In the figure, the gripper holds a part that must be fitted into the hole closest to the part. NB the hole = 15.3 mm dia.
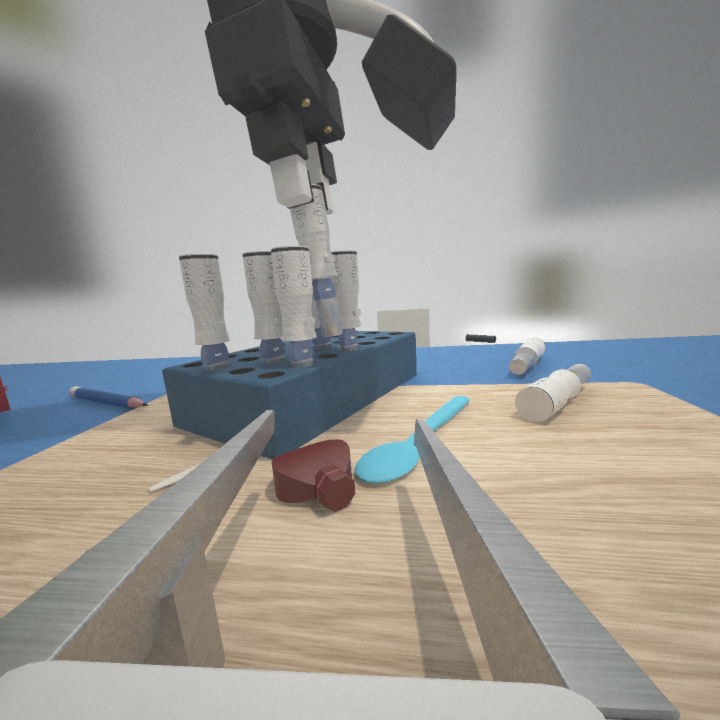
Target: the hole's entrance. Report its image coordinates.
x=327, y=356

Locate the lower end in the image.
x=332, y=335

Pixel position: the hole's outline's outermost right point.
x=338, y=355

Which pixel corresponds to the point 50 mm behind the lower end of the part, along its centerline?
x=317, y=258

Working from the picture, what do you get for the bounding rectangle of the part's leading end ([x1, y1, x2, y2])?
[322, 333, 342, 337]

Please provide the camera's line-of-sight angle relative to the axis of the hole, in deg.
78.5°

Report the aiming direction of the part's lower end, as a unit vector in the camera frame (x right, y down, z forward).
[0.18, 0.97, 0.18]

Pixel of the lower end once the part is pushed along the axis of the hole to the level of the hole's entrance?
x=334, y=357

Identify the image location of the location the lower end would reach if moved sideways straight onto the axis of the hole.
x=325, y=334

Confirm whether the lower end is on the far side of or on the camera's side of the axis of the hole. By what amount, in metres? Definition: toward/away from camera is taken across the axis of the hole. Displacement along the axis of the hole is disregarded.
Can't tell exactly from this view: somewhere between 0.011 m to the camera's side and 0.004 m to the far side. I'd look again from closer, or from another side.

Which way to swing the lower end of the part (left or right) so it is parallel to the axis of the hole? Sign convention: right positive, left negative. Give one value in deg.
-6.5

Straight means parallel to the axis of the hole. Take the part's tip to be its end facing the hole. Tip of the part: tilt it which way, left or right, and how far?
6.5° to the left

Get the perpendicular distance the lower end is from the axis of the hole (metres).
0.008 m
